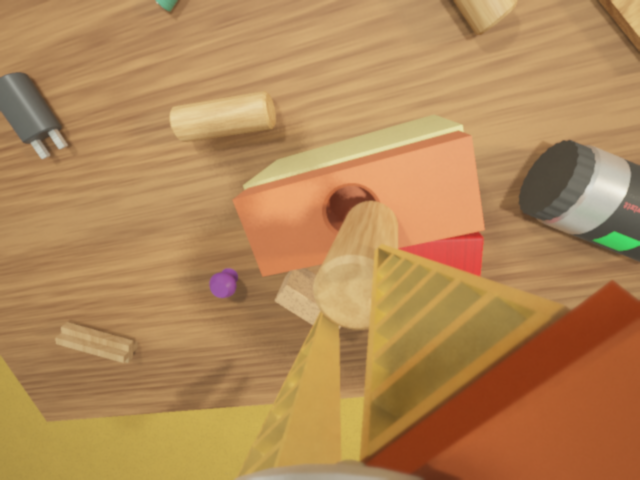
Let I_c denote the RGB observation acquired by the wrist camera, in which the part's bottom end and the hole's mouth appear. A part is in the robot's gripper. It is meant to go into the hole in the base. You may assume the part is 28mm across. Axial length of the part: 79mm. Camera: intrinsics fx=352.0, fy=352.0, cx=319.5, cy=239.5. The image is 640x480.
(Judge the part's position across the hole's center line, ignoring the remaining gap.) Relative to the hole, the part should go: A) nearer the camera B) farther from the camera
A

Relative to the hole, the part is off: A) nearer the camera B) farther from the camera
B

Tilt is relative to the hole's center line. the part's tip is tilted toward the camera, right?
no

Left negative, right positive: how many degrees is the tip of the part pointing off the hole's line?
5°

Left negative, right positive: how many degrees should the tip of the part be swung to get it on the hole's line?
-5°

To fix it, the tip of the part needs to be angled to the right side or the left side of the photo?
It needs to be angled to the left side.

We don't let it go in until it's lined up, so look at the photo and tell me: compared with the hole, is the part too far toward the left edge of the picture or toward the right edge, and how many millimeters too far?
Toward the right edge, 11 mm
